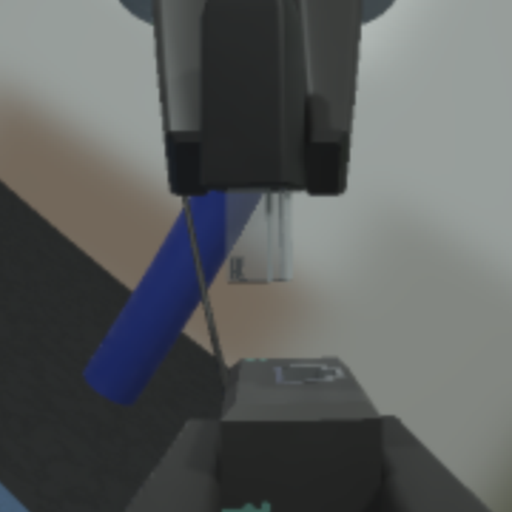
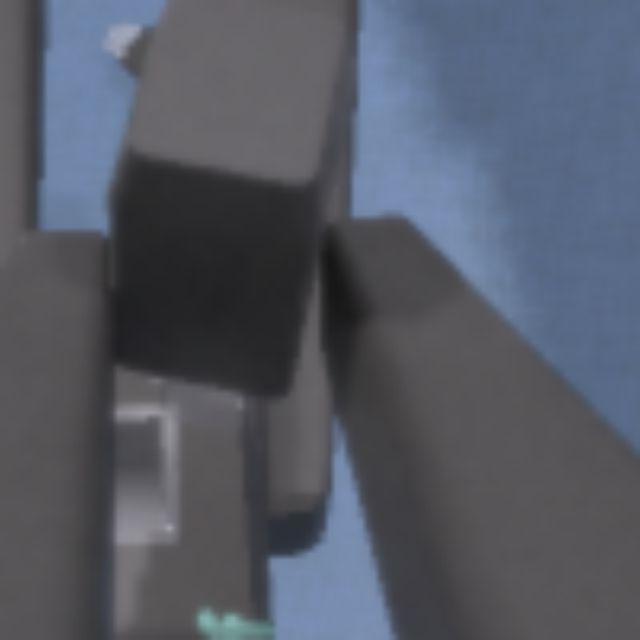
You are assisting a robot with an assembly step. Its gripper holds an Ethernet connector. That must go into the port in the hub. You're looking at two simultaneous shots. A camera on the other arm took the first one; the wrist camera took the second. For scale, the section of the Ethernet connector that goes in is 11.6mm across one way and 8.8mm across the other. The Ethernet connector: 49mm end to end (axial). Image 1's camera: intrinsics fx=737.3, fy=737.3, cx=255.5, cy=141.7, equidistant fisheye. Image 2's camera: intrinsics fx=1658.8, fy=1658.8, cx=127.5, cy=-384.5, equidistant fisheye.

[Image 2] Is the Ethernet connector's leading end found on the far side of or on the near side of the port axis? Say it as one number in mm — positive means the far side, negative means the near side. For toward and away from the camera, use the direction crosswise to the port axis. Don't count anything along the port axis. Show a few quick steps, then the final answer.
Image 2: tip at [212, 368], port at [128, 475]
Image 1: tip at [256, 281], port at [302, 373]
Let g be the gap along the axis, d the offset away from image 2's camera, and s the offset to the right in image 2
s ≈ 7.5 mm
In image 2 it looks 9.3 mm out along the axis: 0.33 g + 0.94 d - 0.07 s = 9.3
In image 1 it looks 15.2 mm out along the axis: 0.98 g - 0.19 d = 15.2
Solving: g = 16.4 mm, d = 4.7 mm
=> 4.7
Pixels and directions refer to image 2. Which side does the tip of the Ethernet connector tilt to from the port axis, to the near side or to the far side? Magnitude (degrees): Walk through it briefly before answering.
If it were straight, the Ethernet connector would be seen about 23° from end-on
It's seen about 22° from end-on
Its tail end leans 23 - 22 = 1° to the near side, so its tip points to the far side
=> far side, 1 degree
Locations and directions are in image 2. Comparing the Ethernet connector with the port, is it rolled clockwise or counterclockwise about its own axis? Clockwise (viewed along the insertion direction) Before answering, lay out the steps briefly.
Across its tip, its midline runs from [164, 358] to [261, 378]
Matched to the port, that would run from [163, 370] to [262, 366]
So it's rolled about 15° clockwise
=> clockwise
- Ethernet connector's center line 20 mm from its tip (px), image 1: [255, 160]
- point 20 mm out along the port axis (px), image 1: [302, 258]
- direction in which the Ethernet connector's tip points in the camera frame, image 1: [0.01, 0.99, -0.14]
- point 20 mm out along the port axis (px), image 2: [125, 401]
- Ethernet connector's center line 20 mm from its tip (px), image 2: [221, 276]
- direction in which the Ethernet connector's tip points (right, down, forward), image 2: [0.01, 0.74, 0.67]
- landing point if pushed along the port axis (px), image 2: [208, 431]
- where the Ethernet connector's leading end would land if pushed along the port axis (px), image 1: [257, 379]
